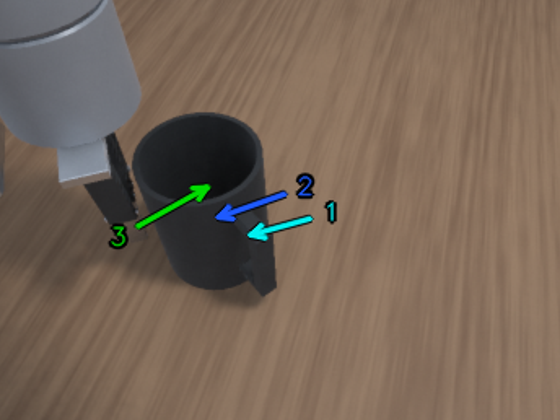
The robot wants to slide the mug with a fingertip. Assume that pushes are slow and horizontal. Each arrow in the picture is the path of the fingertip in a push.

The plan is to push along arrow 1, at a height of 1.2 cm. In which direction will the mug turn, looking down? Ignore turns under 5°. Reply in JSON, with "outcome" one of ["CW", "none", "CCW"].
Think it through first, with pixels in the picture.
The push goes from [309, 218] to [250, 234].
In the picture, it goes mostly left.
The center of mass is at [216, 217]. Projected to the push's height, it's at [221, 242].
The push's line passes through the center of mass.
Pushing left, through the center of mass, slides it with almost no turn.
Answer: {"outcome": "none"}
